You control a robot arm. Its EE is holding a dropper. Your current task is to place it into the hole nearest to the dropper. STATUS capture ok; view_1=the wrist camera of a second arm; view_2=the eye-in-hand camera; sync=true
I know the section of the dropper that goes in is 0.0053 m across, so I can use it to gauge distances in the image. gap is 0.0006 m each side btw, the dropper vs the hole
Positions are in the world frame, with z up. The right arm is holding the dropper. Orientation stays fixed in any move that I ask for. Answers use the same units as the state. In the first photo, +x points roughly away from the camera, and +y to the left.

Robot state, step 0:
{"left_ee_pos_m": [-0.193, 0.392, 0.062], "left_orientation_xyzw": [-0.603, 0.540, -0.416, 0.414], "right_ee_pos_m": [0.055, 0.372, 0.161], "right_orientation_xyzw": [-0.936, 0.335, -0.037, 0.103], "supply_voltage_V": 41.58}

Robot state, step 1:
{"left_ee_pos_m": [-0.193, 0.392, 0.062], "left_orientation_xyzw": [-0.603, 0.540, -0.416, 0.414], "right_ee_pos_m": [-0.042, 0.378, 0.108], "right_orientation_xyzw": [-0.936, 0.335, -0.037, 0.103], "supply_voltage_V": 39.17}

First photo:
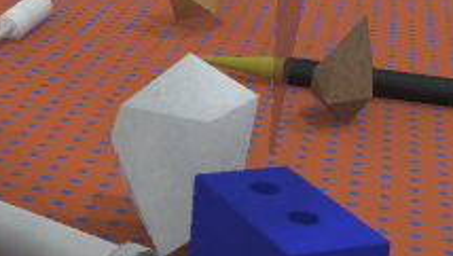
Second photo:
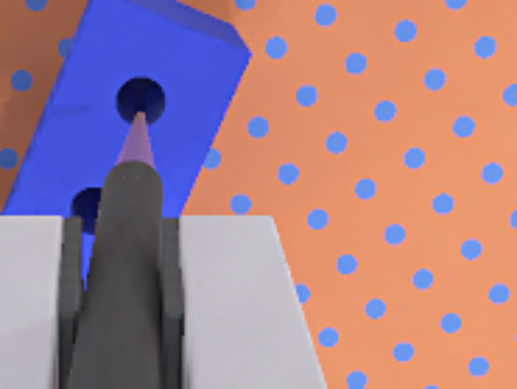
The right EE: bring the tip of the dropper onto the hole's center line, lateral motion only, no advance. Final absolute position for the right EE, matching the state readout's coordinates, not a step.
[-0.042, 0.378, 0.108]
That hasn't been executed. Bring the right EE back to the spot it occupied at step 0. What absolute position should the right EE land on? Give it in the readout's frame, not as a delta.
[0.055, 0.372, 0.161]
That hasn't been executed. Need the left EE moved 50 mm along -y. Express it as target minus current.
[0.000, -0.050, 0.000]
